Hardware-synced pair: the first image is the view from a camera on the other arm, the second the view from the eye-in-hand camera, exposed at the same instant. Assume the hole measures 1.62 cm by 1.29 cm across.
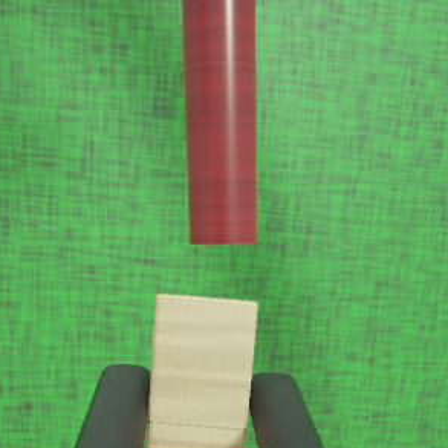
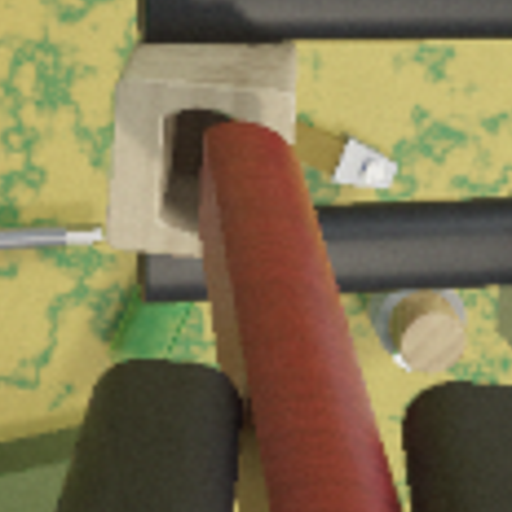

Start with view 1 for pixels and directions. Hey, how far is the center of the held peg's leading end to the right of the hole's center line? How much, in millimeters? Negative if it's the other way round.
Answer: 2.6

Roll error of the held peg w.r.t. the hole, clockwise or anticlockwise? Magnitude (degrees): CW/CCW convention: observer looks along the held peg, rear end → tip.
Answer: anticlockwise, 1°

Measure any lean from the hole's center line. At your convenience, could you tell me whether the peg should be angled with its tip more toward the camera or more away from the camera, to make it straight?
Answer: Toward

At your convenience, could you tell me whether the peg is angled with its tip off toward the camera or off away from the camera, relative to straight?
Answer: Away

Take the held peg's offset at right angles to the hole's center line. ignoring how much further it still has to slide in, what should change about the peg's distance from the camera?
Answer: make it farther

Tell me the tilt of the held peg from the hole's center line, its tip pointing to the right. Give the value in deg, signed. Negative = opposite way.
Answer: 6

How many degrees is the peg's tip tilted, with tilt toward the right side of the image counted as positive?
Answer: 6°
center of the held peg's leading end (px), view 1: (223, 243)
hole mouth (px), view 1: (207, 298)
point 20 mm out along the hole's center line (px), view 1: (214, 210)
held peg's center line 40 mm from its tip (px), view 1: (219, 45)
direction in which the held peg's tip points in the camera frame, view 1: [0.03, 0.97, 0.26]
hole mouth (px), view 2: (199, 172)
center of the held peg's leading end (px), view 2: (238, 182)
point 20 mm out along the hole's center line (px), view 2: (189, 217)
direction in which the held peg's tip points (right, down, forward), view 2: [-0.11, -0.47, 0.88]
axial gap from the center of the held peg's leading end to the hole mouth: 12.4 mm
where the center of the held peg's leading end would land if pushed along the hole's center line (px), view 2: (241, 156)
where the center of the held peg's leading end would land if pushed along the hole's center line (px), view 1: (218, 299)
